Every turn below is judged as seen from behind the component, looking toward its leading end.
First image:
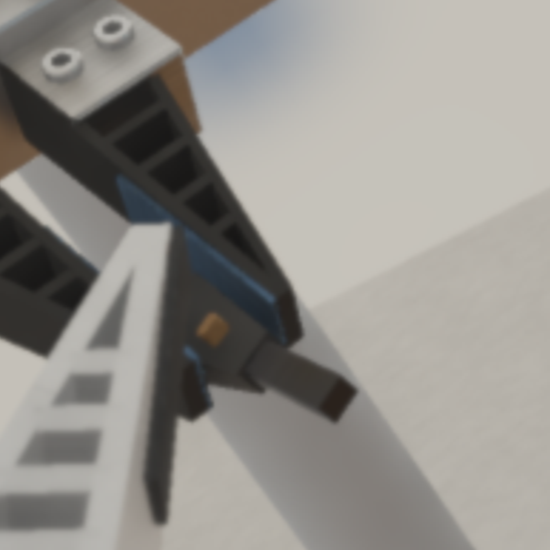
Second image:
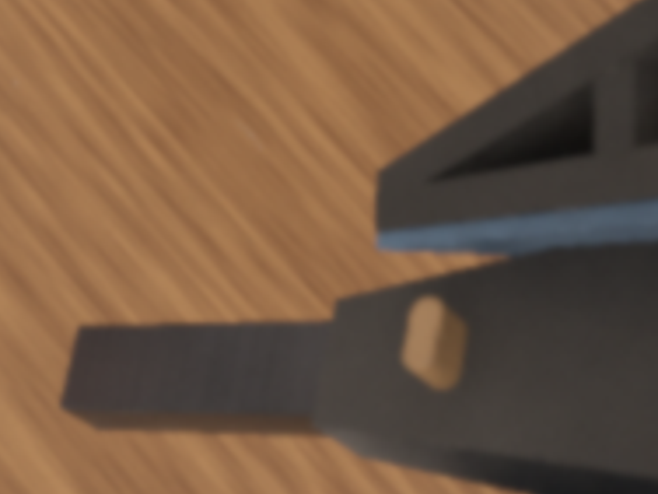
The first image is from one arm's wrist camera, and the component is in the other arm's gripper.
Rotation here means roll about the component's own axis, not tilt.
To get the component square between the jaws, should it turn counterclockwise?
Yes

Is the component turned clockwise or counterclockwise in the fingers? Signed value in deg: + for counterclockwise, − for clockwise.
-20

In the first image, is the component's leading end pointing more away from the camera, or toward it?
Toward
